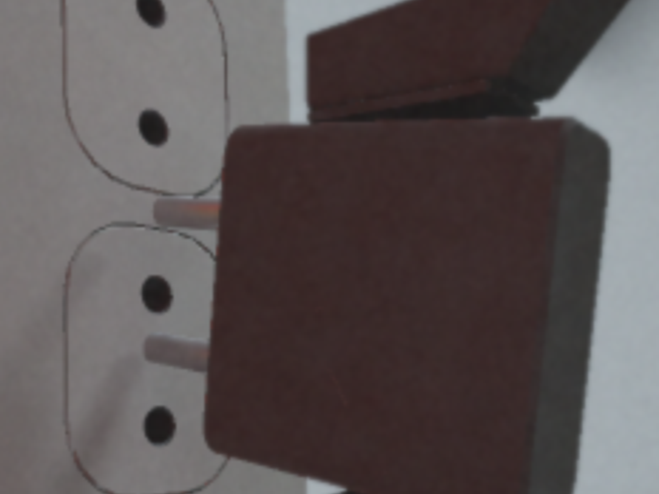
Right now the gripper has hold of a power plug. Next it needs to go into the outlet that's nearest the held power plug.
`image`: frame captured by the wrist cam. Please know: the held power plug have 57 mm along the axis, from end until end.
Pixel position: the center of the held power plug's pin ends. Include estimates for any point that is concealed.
(156, 279)

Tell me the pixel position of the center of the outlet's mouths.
(158, 359)

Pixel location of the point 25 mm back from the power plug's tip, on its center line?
(304, 297)

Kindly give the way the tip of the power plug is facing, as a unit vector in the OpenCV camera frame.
[-0.80, -0.11, 0.58]

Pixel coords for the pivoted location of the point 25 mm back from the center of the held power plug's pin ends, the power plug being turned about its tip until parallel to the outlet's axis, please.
(288, 247)

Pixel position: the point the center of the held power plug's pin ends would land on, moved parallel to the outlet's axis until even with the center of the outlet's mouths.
(138, 283)

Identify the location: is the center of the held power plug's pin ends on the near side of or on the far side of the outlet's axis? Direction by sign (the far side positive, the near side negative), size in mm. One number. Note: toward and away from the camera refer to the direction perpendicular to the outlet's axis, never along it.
-1.0

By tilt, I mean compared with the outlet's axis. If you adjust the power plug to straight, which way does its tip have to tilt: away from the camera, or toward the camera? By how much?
Away from the camera, 5 degrees

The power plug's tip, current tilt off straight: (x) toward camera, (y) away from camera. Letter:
x

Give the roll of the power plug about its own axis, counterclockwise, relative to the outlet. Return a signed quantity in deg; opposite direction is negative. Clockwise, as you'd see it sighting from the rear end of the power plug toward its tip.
5

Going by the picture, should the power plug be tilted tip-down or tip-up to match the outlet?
tip-down

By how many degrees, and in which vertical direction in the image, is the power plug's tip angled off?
14° up

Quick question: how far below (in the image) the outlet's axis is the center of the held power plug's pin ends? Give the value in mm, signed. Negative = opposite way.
-11.3

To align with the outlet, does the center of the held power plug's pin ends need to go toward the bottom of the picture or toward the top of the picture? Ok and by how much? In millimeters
11.3 mm down

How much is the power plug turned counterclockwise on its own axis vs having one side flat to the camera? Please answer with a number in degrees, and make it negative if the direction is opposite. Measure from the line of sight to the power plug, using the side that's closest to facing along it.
4

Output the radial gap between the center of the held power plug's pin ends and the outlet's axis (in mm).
11.3
